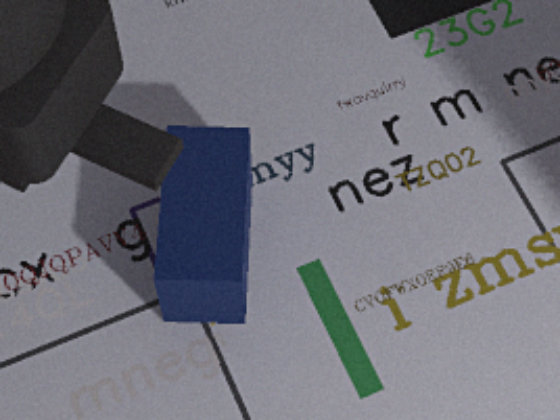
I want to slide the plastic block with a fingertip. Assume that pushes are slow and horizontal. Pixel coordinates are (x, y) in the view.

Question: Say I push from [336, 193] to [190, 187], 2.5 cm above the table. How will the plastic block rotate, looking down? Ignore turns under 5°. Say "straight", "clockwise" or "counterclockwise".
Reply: counterclockwise
